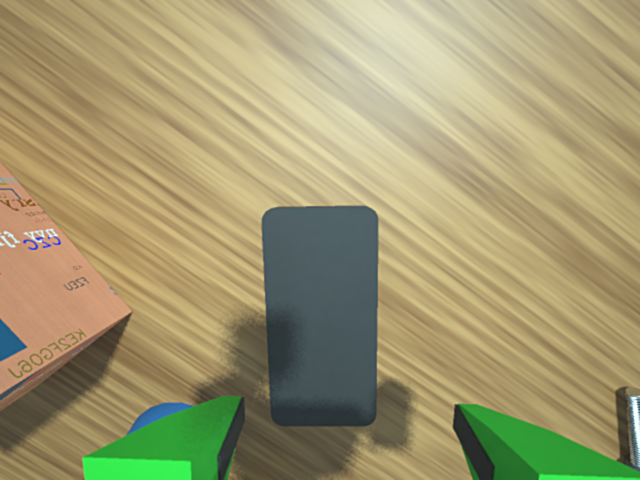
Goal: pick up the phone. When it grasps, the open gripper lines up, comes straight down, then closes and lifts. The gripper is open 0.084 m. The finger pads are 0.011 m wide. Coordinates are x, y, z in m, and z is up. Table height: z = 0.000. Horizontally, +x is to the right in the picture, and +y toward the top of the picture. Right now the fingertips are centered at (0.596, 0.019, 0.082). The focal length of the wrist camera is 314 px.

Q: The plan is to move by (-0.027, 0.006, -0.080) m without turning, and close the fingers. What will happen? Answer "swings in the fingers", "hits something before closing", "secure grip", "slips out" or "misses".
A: hits something before closing

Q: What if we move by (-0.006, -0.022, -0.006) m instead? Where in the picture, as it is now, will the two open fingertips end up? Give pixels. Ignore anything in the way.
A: (236, 443) and (429, 450)

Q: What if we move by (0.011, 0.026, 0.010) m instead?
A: (264, 363) and (501, 370)
